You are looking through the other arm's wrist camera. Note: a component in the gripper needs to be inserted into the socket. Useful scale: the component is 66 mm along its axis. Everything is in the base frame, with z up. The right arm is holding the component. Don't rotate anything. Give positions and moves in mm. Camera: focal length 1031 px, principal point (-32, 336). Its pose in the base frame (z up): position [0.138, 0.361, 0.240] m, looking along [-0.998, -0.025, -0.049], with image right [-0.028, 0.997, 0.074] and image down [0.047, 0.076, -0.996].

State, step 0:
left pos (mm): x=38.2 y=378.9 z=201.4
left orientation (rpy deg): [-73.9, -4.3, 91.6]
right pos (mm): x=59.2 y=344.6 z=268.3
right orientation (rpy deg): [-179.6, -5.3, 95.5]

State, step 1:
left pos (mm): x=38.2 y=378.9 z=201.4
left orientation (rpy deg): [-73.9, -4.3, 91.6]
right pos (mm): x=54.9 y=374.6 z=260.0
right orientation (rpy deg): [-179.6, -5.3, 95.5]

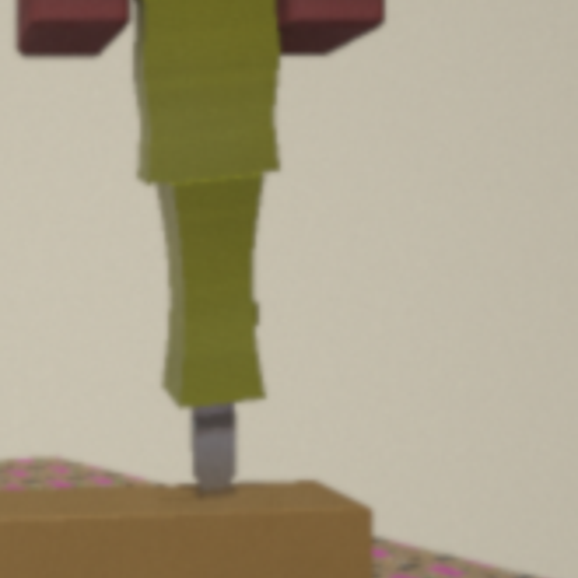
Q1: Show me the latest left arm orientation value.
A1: [-73.9, -4.3, 91.6]
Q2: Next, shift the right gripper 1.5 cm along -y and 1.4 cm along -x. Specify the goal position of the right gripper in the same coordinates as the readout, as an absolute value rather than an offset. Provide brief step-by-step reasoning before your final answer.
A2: Now at x=54.9 y=374.6 z=260.0
Move by x=-14.0 y=-15.0 z=0.0
x: 54.9 - 14.0 = 40.9
y: 374.6 - 15.0 = 359.6
z: 260.0 + 0.0 = 260.0
Final answer: x=40.9 y=359.6 z=260.0
